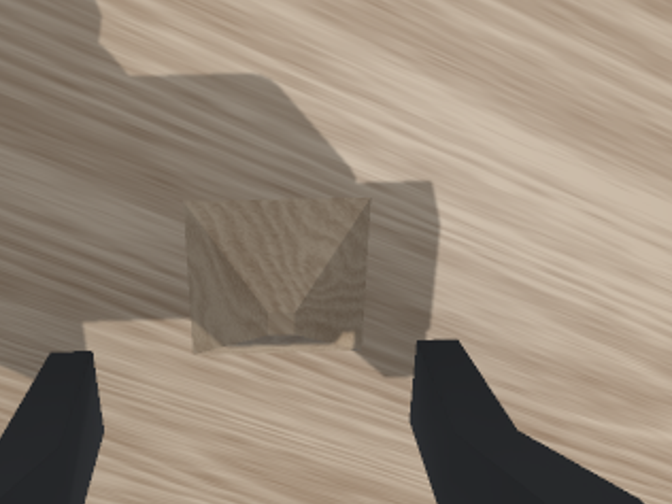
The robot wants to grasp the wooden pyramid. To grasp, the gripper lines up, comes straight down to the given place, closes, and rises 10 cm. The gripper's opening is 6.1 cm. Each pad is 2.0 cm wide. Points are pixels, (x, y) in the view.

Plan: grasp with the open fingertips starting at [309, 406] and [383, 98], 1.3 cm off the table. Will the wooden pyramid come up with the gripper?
No.
